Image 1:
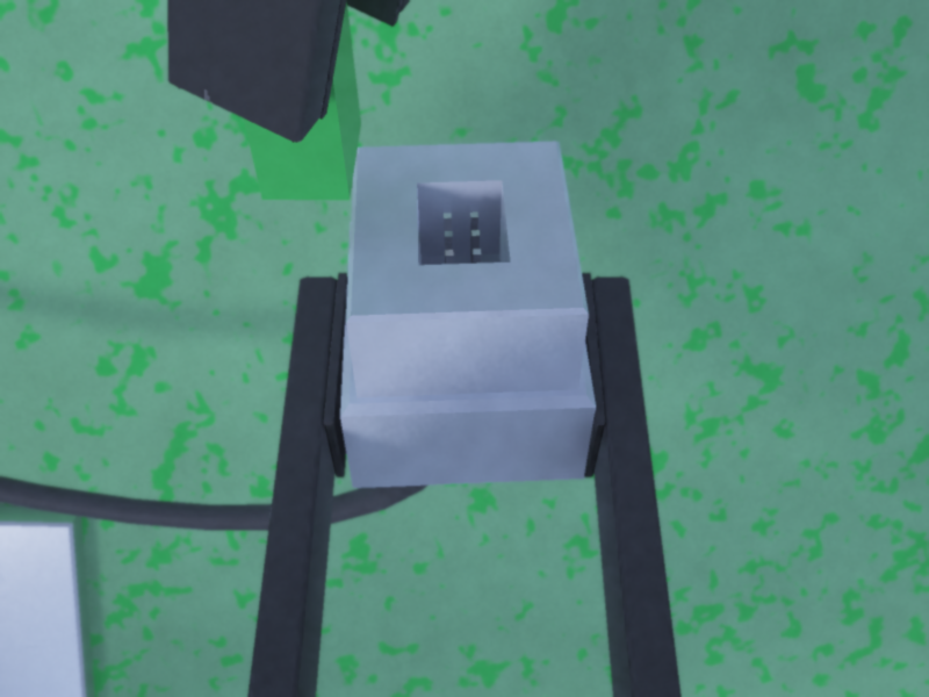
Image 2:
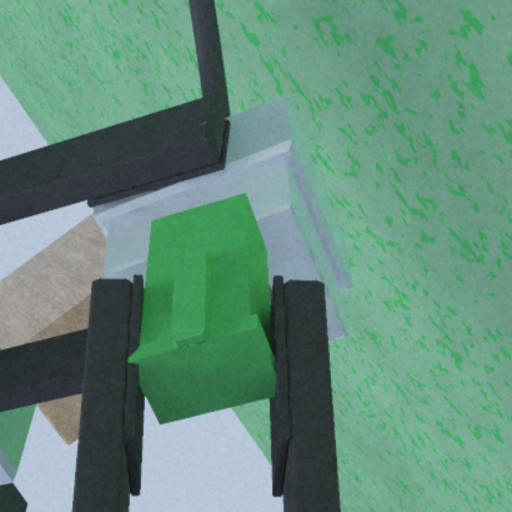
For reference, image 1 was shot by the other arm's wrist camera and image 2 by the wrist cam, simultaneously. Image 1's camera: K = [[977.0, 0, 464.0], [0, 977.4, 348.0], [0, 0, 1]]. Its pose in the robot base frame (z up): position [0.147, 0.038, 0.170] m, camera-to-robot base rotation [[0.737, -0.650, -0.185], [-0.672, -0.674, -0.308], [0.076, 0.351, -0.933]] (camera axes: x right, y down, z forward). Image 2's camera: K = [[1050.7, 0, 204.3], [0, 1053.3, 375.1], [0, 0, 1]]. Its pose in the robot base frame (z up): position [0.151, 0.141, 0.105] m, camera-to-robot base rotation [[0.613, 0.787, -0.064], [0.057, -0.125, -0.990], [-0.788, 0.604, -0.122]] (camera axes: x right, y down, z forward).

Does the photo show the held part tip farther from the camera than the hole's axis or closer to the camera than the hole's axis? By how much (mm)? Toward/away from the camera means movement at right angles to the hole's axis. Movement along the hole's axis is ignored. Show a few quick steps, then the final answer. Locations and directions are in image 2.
Image 2: tip at (209, 234), hole at (229, 306)
Image 1: tip at (314, 162), hole at (461, 221)
Let g be the gap along the axis, d the offset away from image 2's camera, and s the offset to the right in image 2
s ≈ -1.9 mm
In image 2 it looks -7.8 mm out along the axis: 0.6 g + 0.8 d + 0.01 s = -7.8
In image 1 it looks 5.3 mm out along the axis: 0.74 g - 0.22 d + 0.63 s = 5.3
Solving: g = 4.8 mm, d = -13.3 mm
=> 13.3 mm closer

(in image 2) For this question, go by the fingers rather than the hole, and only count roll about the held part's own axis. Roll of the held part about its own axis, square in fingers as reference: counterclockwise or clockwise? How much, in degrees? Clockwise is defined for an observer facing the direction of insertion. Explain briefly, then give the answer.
Across its tip, its midline runs from (164, 247) to (256, 220)
Square in the fingers, that would run from (160, 233) to (259, 234)
So it's rolled about 19° counterclockwise
=> 19 degrees counterclockwise

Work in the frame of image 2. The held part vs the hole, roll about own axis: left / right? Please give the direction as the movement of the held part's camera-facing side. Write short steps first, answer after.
Across its tip, its midline runs from (164, 247) to (256, 220)
Matched to the hole, that would run from (165, 249) to (255, 217)
So it's rolled about 4° right
=> Right

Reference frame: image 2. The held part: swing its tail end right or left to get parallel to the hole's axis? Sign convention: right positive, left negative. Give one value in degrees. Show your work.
Tip at (209, 234)
20 mm back along its center line: (207, 351)
If it were straight, that would be at (211, 351)
The difference has a component of 4.5 px left
At about 10.82 px/mm, that's 4.5 / 10.82 = 0.4 mm
Its tail end leans asin(0.4 / 20) = 1° that way, so its tip points right
=> +1

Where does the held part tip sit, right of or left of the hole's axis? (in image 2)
Left

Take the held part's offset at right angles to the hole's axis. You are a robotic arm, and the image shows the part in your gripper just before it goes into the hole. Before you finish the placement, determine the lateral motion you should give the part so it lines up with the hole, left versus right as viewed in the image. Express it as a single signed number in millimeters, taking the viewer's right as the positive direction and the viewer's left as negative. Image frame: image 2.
+1.9 mm

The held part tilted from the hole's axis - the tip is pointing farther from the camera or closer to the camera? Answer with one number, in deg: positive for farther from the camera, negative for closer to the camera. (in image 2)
0

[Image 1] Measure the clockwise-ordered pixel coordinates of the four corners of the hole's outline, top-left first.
(416, 183), (501, 180), (510, 262), (418, 265)

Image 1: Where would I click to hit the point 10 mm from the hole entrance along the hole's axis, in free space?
(461, 130)

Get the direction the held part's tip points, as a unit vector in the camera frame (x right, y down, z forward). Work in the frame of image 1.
[0.01, 0.64, 0.77]

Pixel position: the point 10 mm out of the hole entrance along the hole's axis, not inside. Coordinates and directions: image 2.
(231, 359)

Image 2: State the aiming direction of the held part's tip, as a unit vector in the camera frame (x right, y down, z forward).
[0.02, -0.64, 0.77]

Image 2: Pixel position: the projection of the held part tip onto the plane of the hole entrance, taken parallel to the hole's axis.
(209, 210)

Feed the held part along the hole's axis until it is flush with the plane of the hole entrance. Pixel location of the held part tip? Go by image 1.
(320, 203)
